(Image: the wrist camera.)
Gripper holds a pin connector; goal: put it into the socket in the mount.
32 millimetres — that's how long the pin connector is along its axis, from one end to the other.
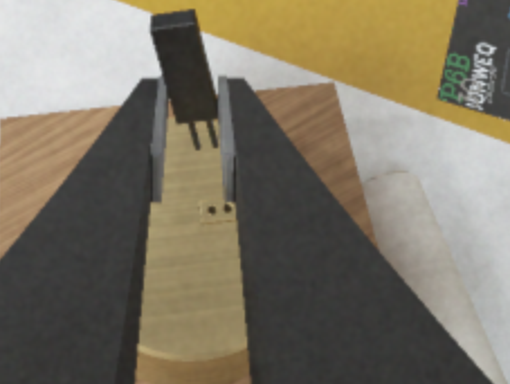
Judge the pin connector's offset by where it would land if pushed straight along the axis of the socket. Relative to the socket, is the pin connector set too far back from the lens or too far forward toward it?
Too far forward toward the lens, 1 mm.

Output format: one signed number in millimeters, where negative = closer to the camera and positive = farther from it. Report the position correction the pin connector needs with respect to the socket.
1

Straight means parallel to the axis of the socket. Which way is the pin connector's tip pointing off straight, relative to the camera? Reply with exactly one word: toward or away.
toward

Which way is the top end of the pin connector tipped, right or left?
It's tipped left.

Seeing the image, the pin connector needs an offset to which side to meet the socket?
The right

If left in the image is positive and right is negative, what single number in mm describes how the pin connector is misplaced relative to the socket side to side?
+3 mm

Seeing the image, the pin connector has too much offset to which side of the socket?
The left
